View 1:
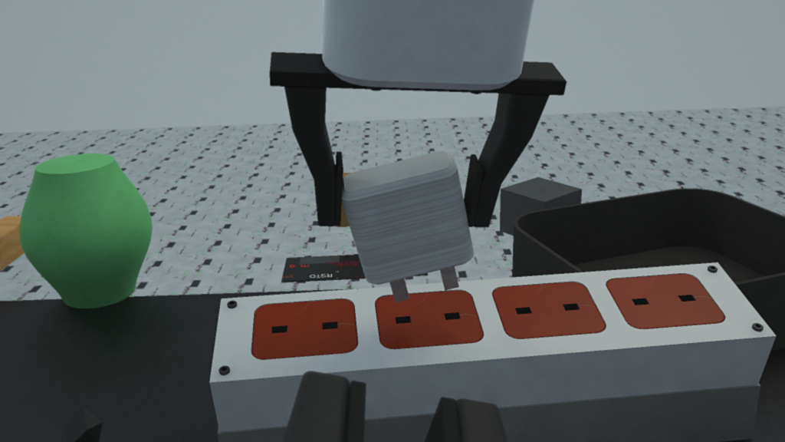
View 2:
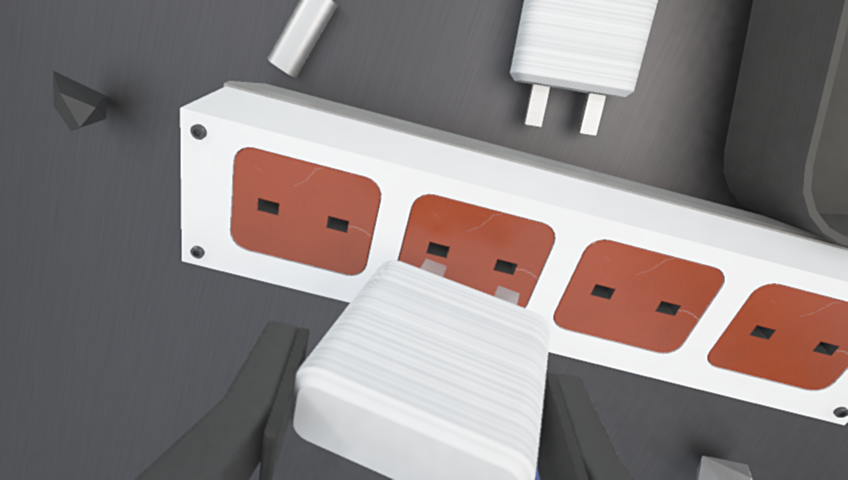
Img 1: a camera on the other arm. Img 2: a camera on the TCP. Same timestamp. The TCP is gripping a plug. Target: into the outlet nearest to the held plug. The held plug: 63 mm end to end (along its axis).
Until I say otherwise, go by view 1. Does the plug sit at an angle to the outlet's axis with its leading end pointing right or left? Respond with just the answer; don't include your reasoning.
right

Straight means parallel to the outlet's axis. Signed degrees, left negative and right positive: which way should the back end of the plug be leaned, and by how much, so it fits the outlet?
+12°

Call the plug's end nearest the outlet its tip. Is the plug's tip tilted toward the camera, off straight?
No.

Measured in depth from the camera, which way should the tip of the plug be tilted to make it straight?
Toward the camera
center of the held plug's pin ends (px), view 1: (426, 292)
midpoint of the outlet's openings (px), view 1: (427, 318)
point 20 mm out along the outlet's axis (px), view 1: (428, 282)
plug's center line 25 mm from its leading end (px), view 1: (415, 247)
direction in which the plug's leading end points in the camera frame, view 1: [0.22, 0.80, 0.56]
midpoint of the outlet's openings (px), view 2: (471, 258)
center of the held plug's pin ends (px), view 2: (470, 280)
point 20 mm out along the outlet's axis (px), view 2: (471, 295)
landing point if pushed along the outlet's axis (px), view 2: (470, 256)
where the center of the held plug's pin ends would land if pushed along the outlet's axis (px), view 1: (426, 316)
